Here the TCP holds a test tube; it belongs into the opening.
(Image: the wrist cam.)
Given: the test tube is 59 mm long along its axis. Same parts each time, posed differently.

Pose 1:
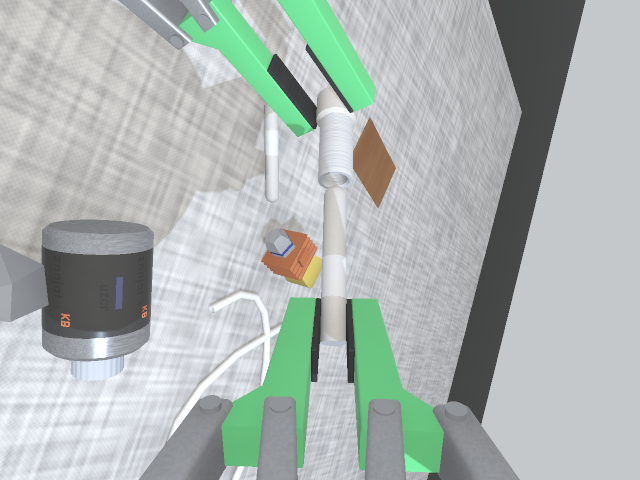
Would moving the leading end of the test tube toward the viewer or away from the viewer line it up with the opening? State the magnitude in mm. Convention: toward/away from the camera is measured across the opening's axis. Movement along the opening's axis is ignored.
0.0 mm

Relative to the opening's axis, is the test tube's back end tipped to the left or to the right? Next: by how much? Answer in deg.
0.0°

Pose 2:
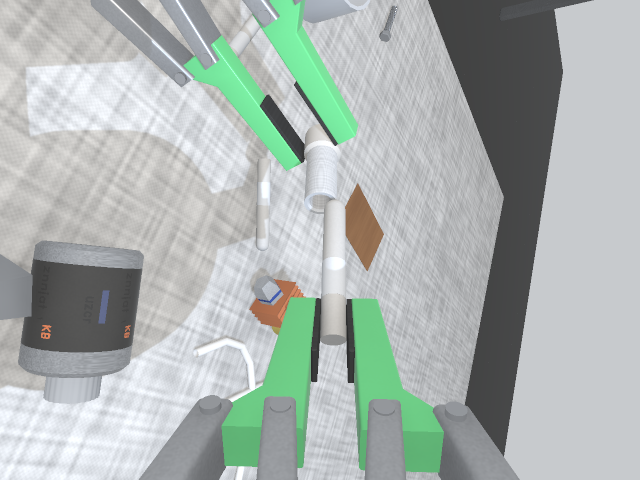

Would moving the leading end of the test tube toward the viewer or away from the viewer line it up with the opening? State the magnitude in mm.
Away, 2.3 mm

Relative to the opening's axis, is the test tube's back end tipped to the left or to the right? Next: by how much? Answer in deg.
0.0°

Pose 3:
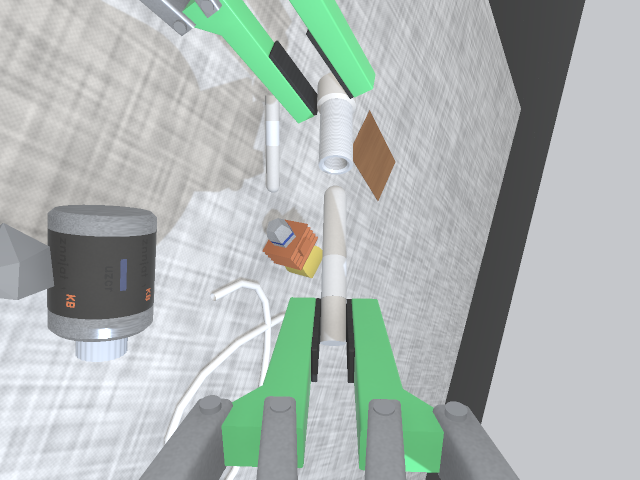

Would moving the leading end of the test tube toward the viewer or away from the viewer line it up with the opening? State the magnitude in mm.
Away, 0.1 mm

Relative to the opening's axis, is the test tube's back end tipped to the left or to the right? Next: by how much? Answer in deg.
0.0°

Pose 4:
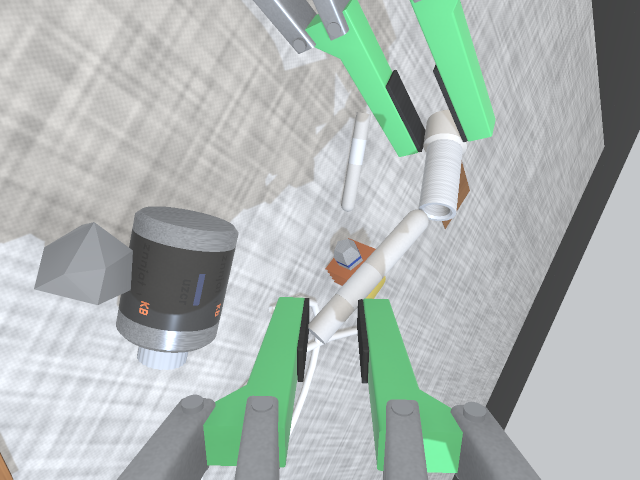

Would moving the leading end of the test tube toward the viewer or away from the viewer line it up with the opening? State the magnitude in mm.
Toward, 0.6 mm

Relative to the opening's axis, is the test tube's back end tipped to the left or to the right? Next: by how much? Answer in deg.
Left, 29.5°

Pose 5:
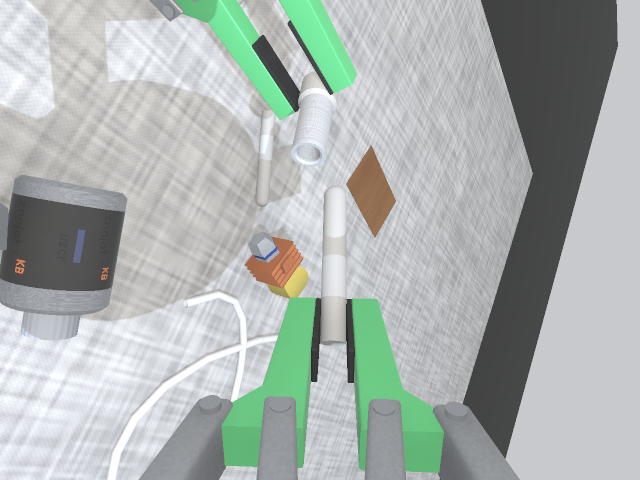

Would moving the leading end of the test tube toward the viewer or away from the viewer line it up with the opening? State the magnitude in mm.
Toward, 4.4 mm

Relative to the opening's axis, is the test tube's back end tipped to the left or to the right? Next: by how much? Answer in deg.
Right, 6.0°

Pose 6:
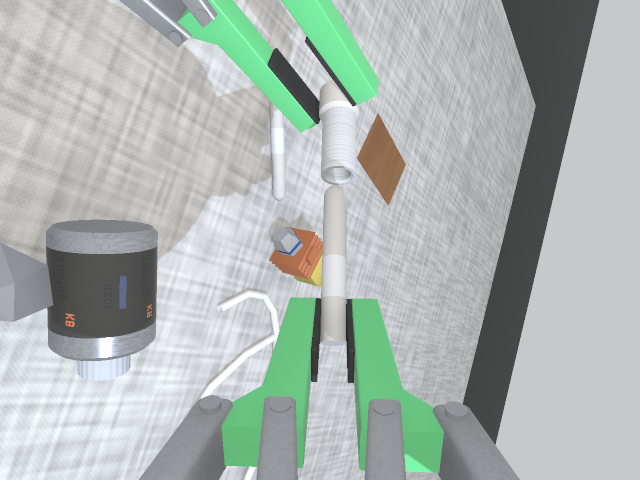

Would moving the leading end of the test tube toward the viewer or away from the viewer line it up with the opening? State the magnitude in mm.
Toward, 3.6 mm

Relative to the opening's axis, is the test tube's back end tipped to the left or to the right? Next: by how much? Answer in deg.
0.0°
